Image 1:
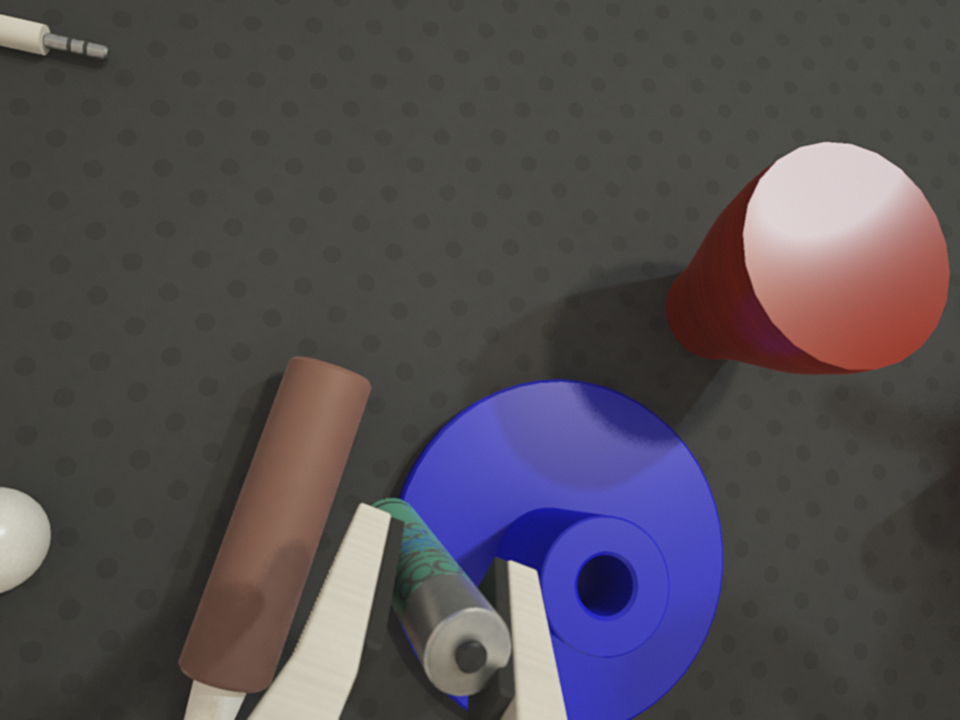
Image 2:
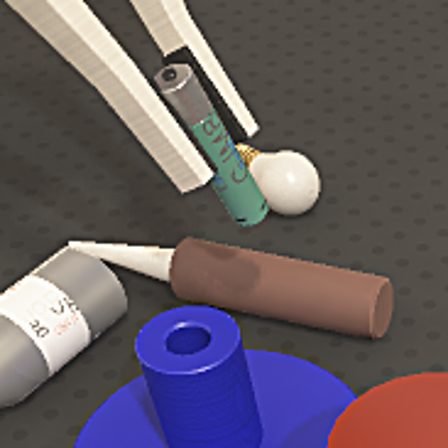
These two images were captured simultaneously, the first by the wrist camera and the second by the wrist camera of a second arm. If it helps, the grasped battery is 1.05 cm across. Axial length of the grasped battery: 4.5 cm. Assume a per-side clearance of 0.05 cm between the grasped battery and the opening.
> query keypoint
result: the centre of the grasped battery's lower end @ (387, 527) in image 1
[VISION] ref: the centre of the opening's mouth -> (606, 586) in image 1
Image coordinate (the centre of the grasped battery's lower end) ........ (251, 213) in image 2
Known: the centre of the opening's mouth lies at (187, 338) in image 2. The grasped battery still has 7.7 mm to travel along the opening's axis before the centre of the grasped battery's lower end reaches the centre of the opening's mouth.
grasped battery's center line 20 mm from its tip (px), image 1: (416, 572)
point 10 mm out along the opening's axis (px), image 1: (628, 594)
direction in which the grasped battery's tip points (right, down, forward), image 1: [-0.33, -0.11, 0.94]
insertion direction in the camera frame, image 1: [-0.21, 0.15, 0.97]
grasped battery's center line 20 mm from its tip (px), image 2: (217, 155)
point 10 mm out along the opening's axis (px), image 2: (178, 307)
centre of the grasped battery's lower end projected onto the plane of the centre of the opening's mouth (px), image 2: (256, 237)
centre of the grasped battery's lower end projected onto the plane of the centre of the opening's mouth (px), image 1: (383, 524)
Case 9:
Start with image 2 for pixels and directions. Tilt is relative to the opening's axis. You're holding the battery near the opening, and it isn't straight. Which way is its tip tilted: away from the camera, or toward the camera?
away
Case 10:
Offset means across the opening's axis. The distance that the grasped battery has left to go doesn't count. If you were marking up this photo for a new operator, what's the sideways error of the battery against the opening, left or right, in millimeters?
Right, 24 mm
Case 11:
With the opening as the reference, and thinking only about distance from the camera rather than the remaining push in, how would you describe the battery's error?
Further from the camera than the target
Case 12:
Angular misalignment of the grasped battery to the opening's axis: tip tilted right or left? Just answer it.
right
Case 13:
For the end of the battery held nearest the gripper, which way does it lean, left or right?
left
